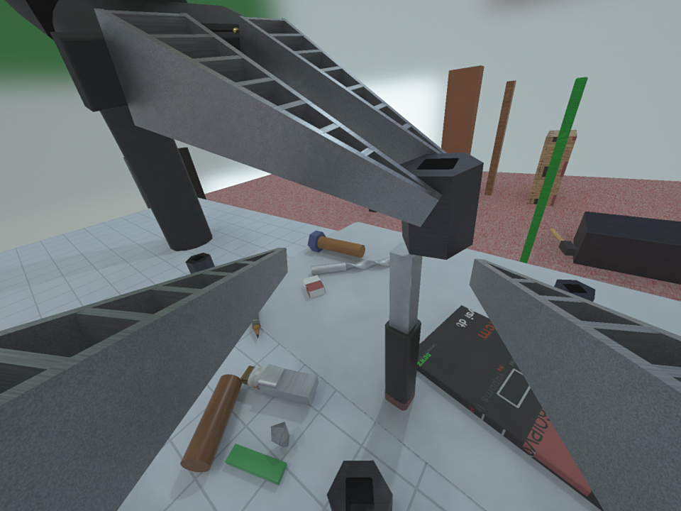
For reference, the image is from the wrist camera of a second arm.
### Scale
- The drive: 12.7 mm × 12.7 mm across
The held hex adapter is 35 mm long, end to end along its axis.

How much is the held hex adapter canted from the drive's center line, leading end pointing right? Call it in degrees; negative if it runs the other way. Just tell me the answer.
+4
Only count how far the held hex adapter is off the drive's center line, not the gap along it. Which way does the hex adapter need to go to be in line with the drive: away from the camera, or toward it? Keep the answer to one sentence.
It needs to go away from the camera.
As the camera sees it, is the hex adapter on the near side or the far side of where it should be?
the near side
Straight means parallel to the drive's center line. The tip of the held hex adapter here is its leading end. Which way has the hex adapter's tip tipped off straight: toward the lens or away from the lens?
Away from the lens, by 6°.
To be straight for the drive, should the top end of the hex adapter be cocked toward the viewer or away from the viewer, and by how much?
Away from the viewer, 6°
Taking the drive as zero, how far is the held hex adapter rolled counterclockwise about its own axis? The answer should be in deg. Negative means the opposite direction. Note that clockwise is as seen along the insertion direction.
+9
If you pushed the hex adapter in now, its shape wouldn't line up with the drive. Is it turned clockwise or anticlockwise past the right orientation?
It's turned anticlockwise past it.
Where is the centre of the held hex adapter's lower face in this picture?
(435, 240)
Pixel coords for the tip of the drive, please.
(406, 249)
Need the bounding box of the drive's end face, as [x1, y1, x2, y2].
[389, 242, 423, 258]
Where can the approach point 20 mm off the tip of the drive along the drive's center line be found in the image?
(408, 212)
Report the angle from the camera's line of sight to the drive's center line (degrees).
61°
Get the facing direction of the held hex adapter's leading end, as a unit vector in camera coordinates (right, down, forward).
[0.18, 0.81, 0.56]
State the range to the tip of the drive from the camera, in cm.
13.4 cm
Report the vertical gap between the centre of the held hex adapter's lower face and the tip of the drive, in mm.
9 mm
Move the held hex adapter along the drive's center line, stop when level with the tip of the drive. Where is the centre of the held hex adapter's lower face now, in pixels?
(433, 257)
